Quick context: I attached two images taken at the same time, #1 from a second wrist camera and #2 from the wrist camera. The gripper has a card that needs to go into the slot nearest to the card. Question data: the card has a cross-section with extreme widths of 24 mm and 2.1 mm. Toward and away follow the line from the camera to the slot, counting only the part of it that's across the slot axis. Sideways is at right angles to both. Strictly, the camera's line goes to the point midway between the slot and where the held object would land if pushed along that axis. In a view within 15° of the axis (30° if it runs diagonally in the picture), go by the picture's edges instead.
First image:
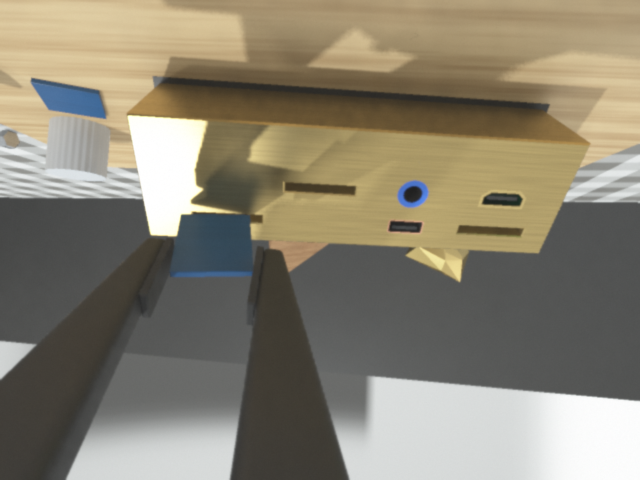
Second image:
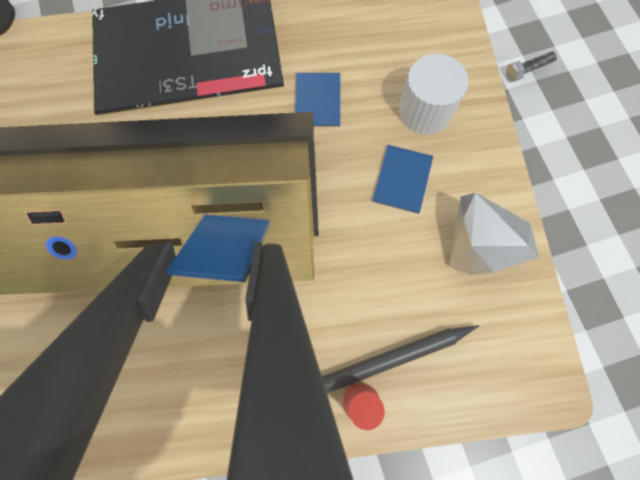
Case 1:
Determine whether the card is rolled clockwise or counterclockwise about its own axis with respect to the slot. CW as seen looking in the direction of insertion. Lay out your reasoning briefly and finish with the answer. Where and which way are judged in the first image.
Across its leading end, its midline runs from (180, 215) to (249, 216)
Matched to the slot, that would run from (180, 217) to (249, 215)
So it's rolled about 3° clockwise
Answer: clockwise
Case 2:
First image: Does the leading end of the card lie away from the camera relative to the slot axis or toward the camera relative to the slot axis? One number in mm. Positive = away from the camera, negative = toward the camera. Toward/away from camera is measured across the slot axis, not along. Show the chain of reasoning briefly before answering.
The first image: leading end at (215, 216), slot at (227, 217)
The second image: leading end at (237, 219), slot at (228, 208)
Let g be the gap along the axis, d the offset away from the first image's camera, and s the offset to the right in the first image
s ≈ -4.0 mm
In the first image it looks 0.7 mm out along the axis: 0.56 g + 0.83 d + 0.02 s = 0.7
In the second image it looks 2.6 mm out along the axis: 0.54 g - 0.84 d + 0.09 s = 2.6
Solving: g = 3.4 mm, d = -1.3 mm
Answer: -1.3
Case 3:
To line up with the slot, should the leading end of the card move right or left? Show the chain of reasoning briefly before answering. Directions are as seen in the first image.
Leading end at (215, 216), slot at (227, 217)
Gap along the axis ≈ 3.4 mm
Pushed straight in, it lands at (217, 211)
Its miss has a component of 11.2 px left
Scale that way ≈ 2.8 px/mm
Offset = 11.2 / 2.8 = 4.0 mm
Answer: right
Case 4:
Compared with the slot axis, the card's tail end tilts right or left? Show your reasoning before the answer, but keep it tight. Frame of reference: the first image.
Leading end at (215, 216)
30 mm back along its center line: (212, 270)
If it were straight, that would be at (197, 269)
The difference has a component of 14.9 px right
At about 3.44 px/mm, that's 14.9 / 3.44 = 4.3 mm
Its tail end leans asin(4.3 / 30) = 8° that way, so its leading end points left
Answer: right
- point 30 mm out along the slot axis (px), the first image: (211, 269)
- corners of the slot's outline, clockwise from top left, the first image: (191, 212), (261, 215), (262, 223), (192, 220)
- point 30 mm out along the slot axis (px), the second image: (212, 259)
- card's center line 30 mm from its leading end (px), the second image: (208, 272)
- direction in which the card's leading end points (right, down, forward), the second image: [0.13, -0.57, 0.81]
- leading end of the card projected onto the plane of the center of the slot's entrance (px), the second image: (238, 214)
